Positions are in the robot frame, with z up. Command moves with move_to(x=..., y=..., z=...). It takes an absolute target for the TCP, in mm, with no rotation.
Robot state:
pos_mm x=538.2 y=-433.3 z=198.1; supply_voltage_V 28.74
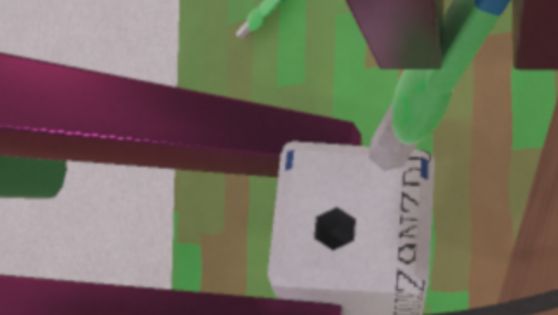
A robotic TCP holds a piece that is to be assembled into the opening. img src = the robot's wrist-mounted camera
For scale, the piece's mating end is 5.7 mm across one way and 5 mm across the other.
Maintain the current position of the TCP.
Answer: move_to(x=538.2, y=-433.3, z=198.1)
